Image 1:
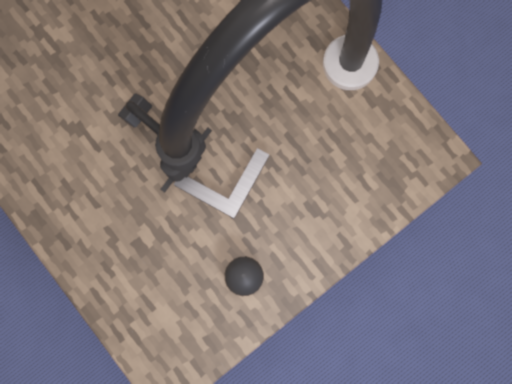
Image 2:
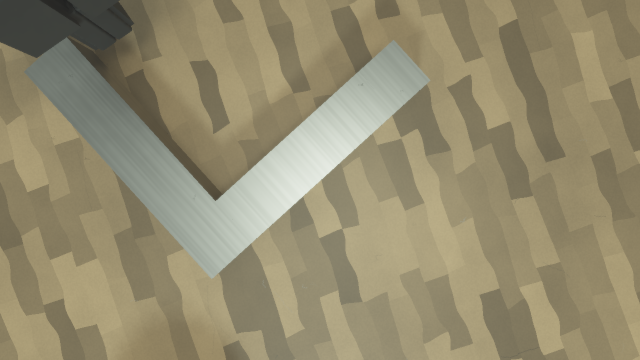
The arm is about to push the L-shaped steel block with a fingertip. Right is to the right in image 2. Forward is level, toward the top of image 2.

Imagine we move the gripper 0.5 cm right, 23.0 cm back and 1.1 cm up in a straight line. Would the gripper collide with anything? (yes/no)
yes
